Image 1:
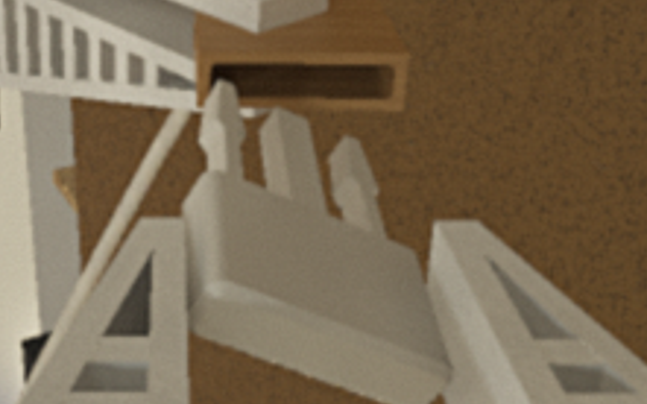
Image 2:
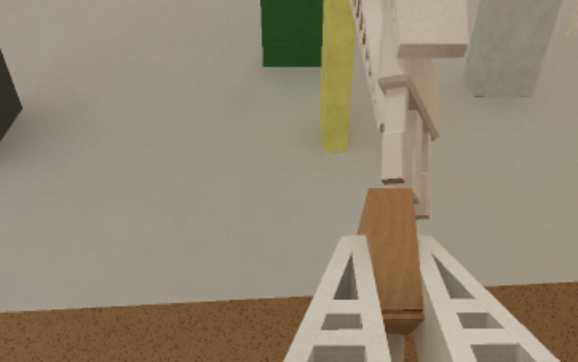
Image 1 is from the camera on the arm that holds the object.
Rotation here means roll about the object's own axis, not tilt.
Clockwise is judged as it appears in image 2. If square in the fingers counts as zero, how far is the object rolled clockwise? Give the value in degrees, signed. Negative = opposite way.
-26

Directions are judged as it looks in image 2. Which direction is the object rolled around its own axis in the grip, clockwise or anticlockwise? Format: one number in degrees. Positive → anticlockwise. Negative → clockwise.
26

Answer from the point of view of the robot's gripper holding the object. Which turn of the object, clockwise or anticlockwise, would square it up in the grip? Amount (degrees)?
Anticlockwise, 26°
